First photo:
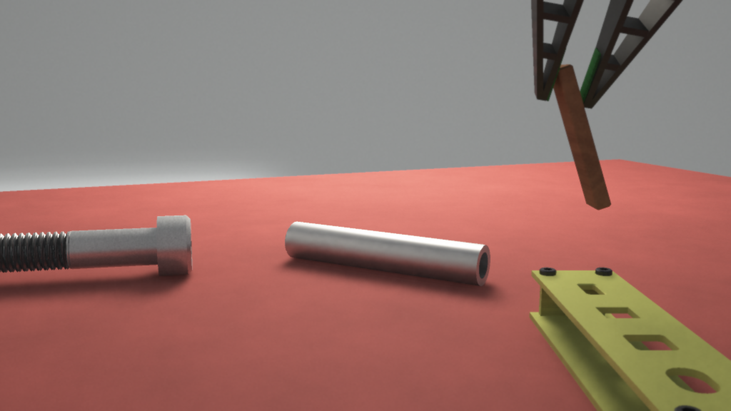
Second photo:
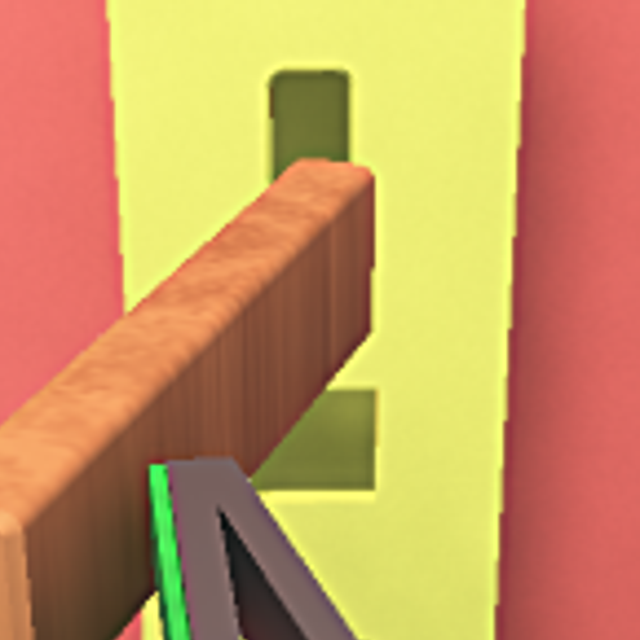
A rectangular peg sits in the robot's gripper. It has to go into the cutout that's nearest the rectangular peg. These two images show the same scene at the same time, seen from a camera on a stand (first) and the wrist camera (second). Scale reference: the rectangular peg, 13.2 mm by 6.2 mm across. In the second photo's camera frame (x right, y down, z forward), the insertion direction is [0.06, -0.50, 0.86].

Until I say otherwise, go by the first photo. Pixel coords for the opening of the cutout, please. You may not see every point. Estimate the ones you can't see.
(591, 288)
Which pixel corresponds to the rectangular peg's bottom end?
(598, 205)
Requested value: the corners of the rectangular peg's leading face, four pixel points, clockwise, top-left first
(588, 204), (599, 200), (610, 206), (598, 210)
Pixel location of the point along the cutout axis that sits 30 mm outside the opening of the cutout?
(596, 214)
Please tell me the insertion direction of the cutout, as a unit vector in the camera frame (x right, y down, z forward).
[-0.01, 0.98, 0.18]
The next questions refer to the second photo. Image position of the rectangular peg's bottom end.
(335, 247)
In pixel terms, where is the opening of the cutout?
(310, 152)
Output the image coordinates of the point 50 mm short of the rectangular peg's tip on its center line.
(27, 568)
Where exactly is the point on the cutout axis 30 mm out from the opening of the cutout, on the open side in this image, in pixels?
(308, 274)
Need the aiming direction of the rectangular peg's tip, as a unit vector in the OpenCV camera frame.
[0.38, -0.48, 0.79]
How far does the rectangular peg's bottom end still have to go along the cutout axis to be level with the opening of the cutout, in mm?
33.0 mm
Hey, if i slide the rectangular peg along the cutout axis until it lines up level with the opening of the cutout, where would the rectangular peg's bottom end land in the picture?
(333, 116)
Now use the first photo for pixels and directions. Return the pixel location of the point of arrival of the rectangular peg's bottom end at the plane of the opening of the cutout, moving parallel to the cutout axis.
(593, 286)
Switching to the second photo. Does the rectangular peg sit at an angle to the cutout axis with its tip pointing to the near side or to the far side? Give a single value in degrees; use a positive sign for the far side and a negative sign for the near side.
0
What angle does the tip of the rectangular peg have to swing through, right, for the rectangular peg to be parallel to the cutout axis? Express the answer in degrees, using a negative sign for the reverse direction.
-19
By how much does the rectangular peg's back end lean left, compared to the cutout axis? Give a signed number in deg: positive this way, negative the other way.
+19
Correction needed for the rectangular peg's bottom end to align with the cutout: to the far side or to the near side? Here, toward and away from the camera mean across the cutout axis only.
Far side
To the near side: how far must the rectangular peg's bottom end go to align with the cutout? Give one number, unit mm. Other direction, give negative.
-3.2
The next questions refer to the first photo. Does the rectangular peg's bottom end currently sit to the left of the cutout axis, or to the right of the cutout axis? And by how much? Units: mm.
Right, 0.8 mm
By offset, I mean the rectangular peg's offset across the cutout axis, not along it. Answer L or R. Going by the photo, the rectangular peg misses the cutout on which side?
R
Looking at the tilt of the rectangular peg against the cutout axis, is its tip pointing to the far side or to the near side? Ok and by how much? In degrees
Far side, 7 degrees
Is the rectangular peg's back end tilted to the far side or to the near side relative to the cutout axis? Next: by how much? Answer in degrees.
Near side, 7 degrees
